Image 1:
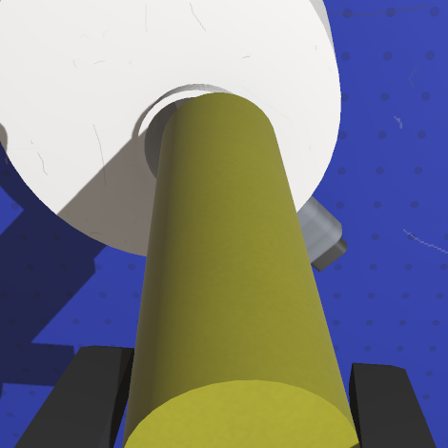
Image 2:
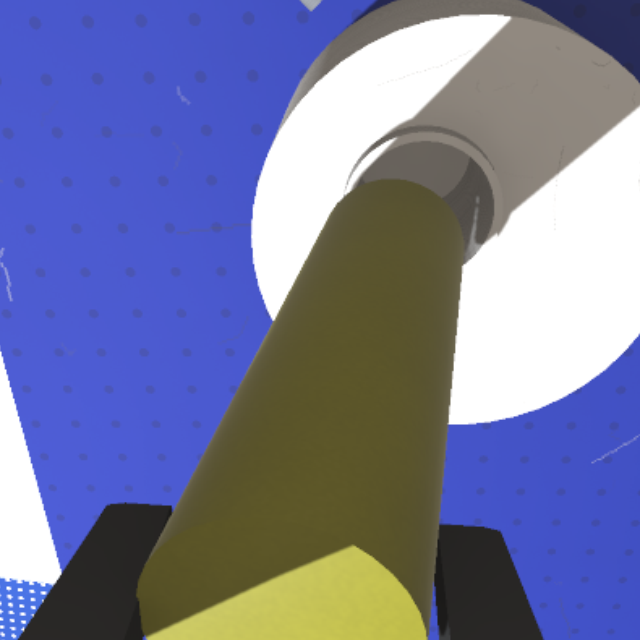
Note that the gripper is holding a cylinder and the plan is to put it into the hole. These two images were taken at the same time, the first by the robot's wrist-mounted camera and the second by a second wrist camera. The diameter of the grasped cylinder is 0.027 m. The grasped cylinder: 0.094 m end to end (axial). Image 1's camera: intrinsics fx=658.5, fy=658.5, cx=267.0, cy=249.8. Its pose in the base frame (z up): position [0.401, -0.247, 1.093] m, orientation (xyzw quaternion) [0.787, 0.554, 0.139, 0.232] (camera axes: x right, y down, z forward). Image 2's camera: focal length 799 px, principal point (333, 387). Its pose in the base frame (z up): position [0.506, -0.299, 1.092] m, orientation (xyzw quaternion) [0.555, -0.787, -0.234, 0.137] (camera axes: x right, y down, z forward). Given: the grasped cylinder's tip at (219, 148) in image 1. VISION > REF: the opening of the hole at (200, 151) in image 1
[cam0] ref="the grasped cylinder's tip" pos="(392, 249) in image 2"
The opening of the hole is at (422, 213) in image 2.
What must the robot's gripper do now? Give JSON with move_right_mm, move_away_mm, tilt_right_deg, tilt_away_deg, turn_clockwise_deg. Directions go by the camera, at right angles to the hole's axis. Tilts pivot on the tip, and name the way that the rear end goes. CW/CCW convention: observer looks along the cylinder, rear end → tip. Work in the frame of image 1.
{"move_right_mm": -4.3, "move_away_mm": 5.9, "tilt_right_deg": -7, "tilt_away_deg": 2, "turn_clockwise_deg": 0}
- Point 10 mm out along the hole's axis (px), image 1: (194, 168)
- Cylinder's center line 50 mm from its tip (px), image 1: (227, 262)
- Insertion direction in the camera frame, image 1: [0.04, -0.52, 0.85]
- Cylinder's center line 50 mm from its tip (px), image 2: (352, 383)
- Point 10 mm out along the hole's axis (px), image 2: (425, 231)
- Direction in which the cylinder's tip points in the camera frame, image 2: [0.17, -0.52, 0.84]
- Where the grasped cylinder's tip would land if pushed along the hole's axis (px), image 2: (391, 233)
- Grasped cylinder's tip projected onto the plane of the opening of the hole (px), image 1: (222, 135)
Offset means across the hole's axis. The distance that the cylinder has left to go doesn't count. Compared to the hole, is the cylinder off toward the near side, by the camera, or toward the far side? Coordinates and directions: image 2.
Toward the far side, 3 mm.
